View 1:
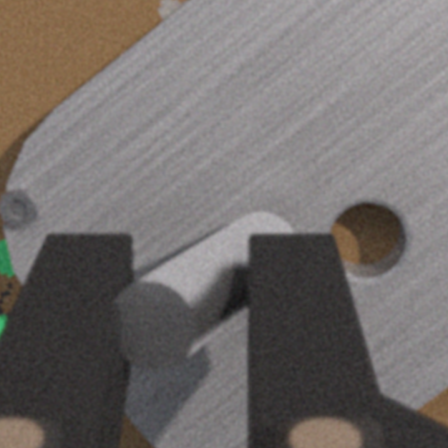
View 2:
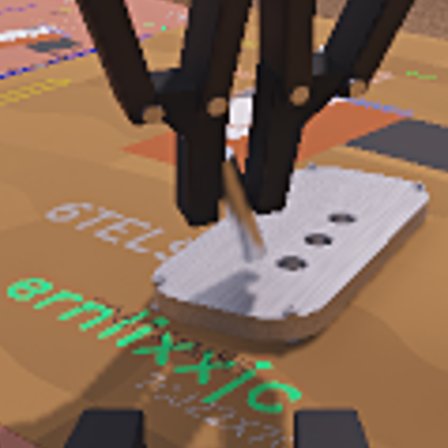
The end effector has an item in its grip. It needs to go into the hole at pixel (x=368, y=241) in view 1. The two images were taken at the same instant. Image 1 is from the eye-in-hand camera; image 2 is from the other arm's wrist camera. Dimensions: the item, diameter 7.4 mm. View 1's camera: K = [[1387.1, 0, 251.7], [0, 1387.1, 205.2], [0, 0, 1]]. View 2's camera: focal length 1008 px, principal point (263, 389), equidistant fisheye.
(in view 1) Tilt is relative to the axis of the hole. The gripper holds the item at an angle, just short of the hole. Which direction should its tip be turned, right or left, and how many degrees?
Left, 18 degrees
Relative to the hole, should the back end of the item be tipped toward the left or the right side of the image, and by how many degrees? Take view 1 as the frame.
Toward the right side, 18 degrees
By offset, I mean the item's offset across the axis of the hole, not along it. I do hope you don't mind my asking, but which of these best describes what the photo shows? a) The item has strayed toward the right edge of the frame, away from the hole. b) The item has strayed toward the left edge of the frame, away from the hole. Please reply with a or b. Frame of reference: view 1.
b
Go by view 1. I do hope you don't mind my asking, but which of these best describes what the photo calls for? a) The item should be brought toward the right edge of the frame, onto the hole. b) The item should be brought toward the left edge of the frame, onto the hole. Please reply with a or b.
a
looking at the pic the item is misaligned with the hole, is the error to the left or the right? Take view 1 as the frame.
to the left
